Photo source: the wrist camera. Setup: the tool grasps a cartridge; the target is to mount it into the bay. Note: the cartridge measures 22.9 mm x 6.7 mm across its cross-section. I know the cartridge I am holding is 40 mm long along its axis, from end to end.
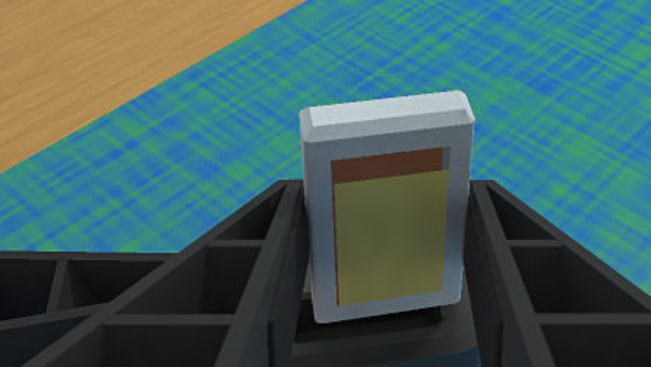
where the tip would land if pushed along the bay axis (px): (385, 308)
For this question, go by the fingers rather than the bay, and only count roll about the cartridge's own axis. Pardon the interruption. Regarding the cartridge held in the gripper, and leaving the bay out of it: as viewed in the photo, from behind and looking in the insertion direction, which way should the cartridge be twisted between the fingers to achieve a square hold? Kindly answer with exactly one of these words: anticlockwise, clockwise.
clockwise
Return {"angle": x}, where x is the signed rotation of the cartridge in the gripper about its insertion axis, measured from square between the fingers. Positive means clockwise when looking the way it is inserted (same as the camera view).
{"angle": -10}
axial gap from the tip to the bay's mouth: 1.7 mm
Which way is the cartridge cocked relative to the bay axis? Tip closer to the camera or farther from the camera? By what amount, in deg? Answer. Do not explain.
0°
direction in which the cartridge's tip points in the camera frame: [-0.02, 0.79, 0.61]
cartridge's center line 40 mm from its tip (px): (386, 109)
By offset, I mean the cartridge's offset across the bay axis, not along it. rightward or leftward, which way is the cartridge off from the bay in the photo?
rightward
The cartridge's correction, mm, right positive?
-3.4 mm
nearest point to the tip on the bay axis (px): (363, 302)
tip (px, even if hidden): (385, 301)
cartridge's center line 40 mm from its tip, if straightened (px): (386, 109)
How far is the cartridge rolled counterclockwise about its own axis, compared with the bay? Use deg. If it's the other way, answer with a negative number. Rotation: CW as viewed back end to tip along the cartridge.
2
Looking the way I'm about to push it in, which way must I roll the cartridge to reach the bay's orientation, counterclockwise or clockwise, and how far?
Clockwise, 2°.
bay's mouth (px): (364, 309)
